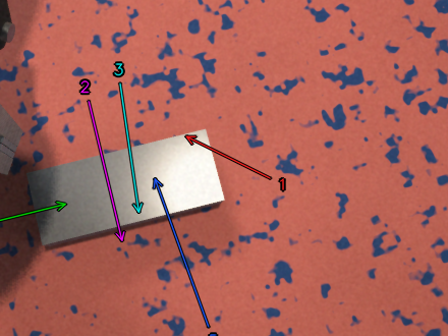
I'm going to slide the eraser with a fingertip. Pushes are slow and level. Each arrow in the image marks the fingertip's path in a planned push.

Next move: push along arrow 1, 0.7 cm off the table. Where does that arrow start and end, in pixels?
From (270, 178) to (186, 136)

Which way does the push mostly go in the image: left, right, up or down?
left

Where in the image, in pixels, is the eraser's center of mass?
(126, 188)

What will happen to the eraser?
It slides, and turns counterclockwise by about 25° (seen from above).
